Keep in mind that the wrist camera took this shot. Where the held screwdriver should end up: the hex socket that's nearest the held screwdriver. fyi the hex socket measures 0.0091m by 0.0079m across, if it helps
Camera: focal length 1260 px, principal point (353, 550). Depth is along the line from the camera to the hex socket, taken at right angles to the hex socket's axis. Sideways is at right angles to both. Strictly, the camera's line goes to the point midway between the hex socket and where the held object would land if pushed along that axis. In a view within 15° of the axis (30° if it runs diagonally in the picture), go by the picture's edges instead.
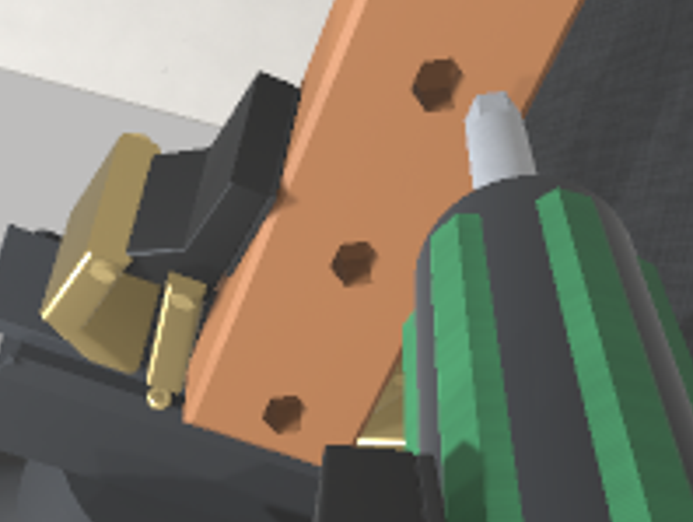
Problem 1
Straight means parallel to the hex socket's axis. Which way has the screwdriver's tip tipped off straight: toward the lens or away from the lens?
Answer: Away from the lens, by 4°.

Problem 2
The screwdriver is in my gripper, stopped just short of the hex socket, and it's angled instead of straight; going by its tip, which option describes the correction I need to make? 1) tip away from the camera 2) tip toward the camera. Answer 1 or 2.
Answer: 2

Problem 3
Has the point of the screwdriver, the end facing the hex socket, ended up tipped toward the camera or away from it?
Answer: Away from it

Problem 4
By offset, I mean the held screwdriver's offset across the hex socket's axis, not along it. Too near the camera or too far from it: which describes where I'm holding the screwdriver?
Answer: Too far from it.

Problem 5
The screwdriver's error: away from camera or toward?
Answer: Away from the camera.

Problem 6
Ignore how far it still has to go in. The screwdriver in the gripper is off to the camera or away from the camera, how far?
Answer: Away from the camera, 3.5 mm.

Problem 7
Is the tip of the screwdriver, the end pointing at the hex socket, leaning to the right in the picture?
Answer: Yes

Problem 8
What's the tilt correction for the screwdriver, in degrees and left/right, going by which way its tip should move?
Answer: 3° left

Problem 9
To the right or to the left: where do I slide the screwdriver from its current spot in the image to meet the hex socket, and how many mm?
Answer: To the left, 6.0 mm

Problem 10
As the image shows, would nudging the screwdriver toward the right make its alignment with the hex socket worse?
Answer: Yes
